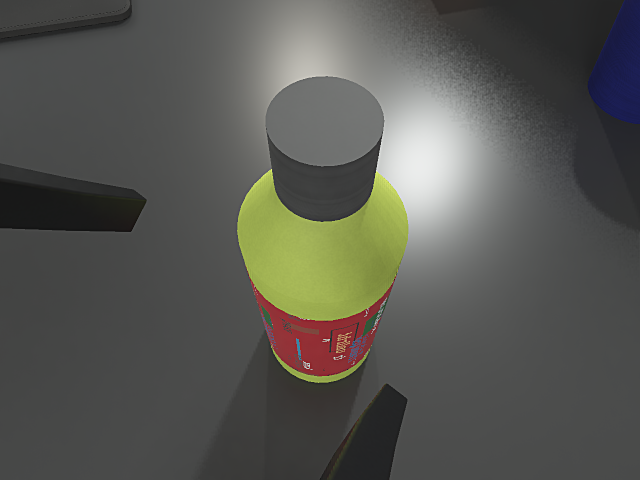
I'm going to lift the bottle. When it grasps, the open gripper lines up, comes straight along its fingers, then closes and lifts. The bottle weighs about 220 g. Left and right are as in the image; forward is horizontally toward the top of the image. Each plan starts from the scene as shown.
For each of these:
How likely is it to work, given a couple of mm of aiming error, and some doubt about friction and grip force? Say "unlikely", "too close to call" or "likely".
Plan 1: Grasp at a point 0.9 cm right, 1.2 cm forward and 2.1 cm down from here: unlikely
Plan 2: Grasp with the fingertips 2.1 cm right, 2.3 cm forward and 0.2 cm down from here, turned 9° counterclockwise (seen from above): too close to call
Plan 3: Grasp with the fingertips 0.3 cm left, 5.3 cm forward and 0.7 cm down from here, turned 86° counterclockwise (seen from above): likely
